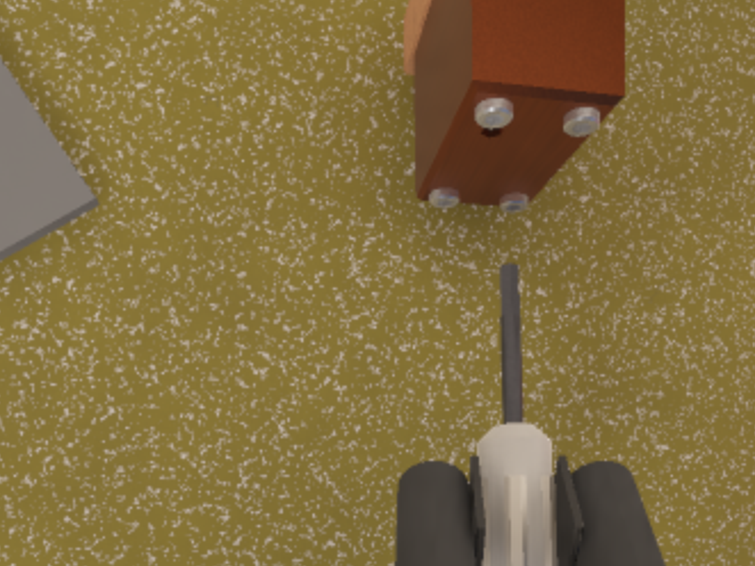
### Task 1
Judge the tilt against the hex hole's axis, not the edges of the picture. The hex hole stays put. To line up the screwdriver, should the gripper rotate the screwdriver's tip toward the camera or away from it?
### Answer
Rotate the tip 6° toward the camera.
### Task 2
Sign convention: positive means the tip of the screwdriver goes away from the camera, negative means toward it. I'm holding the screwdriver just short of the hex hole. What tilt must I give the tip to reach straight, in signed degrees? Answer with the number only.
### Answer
-6
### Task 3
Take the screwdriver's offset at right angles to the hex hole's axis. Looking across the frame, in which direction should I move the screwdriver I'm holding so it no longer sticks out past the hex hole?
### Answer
To the left.
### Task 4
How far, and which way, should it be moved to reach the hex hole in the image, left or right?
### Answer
2.9 mm left
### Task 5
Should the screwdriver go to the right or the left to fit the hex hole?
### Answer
It should go to the left.
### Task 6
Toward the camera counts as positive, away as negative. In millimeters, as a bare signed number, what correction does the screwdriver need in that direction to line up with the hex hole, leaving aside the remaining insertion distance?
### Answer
3.9
